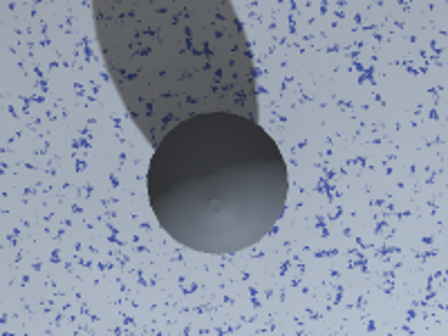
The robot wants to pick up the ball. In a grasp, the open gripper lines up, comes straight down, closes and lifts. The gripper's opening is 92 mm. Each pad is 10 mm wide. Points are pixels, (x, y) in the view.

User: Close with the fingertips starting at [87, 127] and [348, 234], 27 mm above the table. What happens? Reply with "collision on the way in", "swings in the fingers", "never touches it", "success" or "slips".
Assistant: success
